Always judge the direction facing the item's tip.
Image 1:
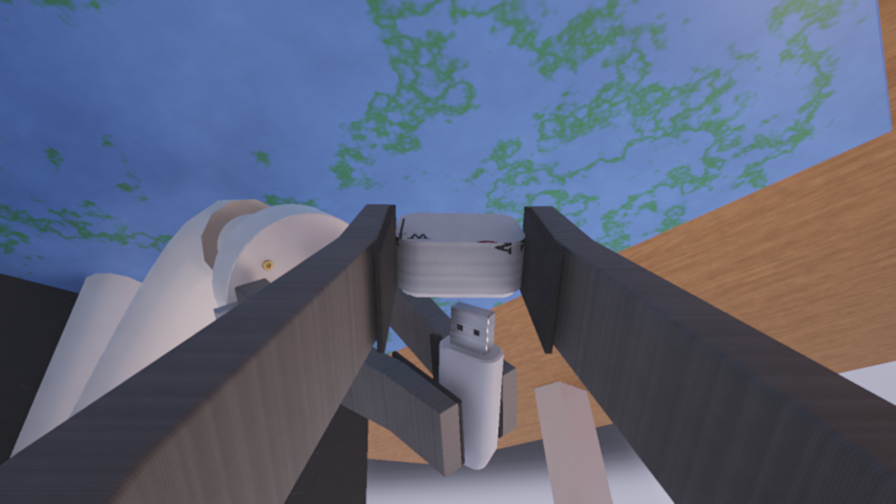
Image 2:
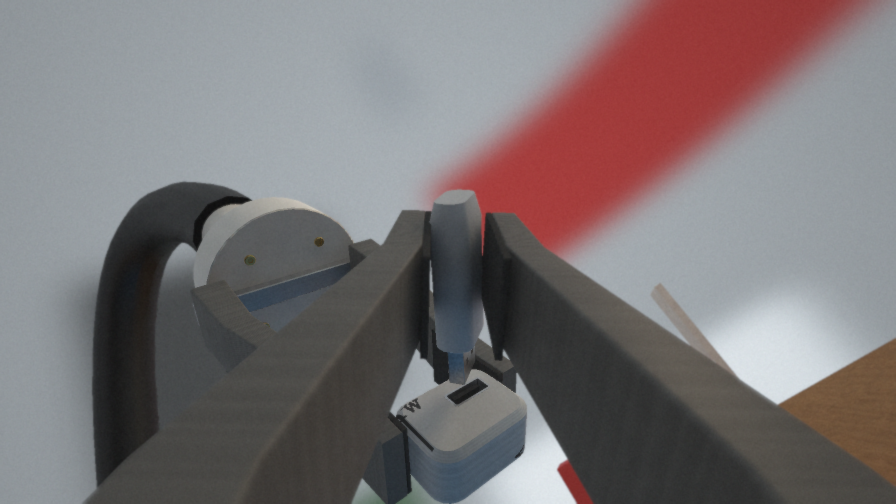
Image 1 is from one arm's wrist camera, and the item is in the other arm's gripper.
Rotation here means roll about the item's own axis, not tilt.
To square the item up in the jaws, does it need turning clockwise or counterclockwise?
clockwise
